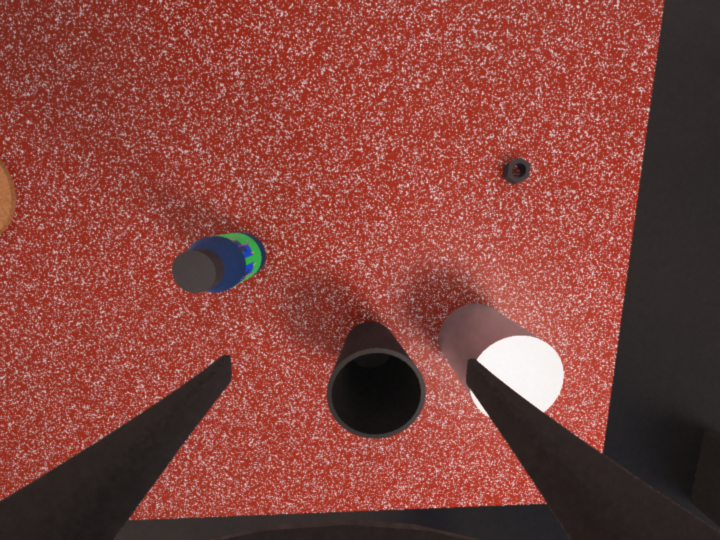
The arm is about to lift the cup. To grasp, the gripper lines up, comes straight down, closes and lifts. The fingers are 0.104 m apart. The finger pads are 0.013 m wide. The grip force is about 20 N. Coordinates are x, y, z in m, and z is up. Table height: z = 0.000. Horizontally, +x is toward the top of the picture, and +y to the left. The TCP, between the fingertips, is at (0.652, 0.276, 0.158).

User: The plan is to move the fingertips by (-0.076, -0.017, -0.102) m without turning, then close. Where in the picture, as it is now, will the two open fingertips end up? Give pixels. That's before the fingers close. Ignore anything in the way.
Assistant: (309, 391) and (436, 393)

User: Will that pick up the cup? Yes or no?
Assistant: Yes
